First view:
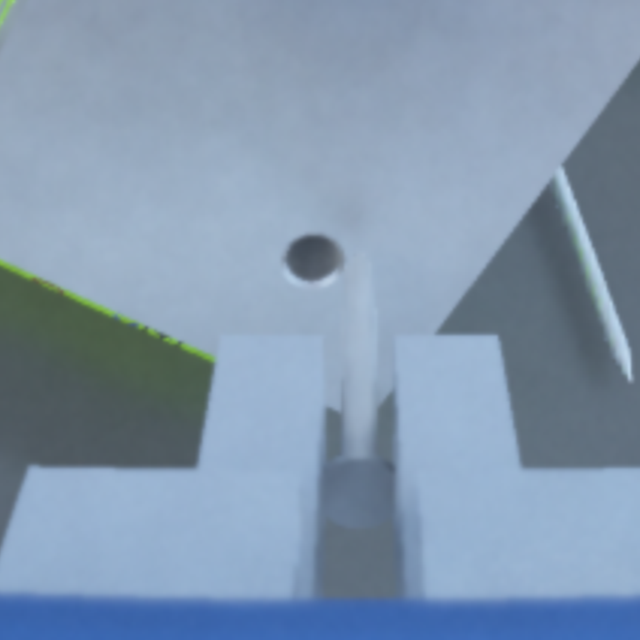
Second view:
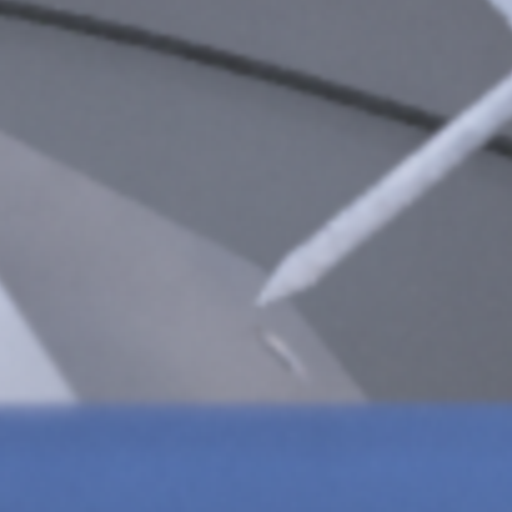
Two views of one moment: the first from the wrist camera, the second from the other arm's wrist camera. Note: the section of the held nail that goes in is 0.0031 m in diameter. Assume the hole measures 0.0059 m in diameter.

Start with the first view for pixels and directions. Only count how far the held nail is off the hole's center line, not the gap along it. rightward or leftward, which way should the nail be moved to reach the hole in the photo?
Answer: leftward
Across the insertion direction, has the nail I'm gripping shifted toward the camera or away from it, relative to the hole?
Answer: It has shifted toward the camera.
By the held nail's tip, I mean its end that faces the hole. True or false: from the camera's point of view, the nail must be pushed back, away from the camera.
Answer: True
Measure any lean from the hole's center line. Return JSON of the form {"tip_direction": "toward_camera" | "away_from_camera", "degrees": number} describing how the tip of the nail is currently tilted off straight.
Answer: {"tip_direction": "away_from_camera", "degrees": 6}
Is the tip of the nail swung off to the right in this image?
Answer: Yes.
